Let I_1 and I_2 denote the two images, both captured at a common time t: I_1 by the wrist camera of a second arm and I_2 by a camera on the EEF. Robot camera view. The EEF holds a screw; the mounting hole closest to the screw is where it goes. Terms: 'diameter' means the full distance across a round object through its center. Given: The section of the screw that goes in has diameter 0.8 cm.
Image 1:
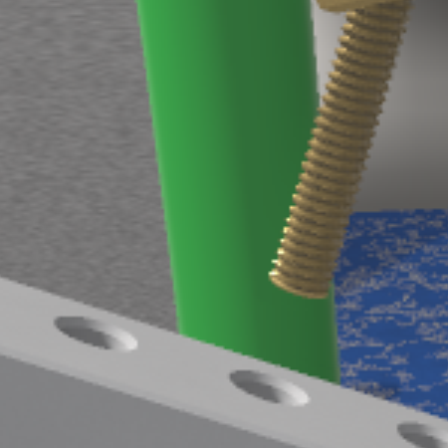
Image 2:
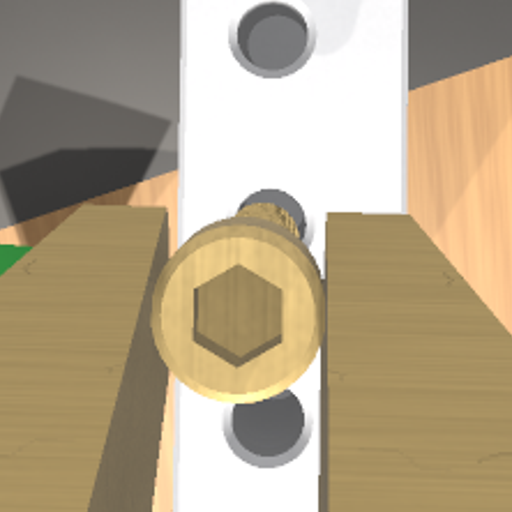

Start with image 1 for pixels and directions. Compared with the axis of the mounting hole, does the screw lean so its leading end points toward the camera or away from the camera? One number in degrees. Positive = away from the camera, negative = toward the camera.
0
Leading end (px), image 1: (298, 287)
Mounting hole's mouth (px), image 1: (269, 387)
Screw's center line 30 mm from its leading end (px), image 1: (365, 58)
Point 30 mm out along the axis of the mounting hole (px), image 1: (332, 169)
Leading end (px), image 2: (262, 237)
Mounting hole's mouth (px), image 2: (270, 225)
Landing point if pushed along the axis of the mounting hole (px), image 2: (266, 225)
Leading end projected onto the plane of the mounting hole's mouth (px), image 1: (269, 386)
